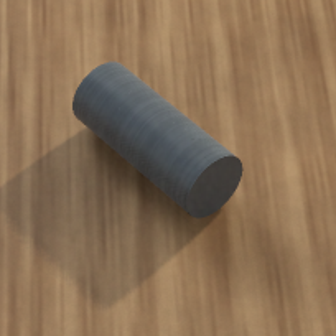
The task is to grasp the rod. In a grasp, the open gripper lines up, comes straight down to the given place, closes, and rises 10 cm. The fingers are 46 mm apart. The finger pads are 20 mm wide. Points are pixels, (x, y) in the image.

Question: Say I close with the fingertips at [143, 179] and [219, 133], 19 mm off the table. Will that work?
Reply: Yes.
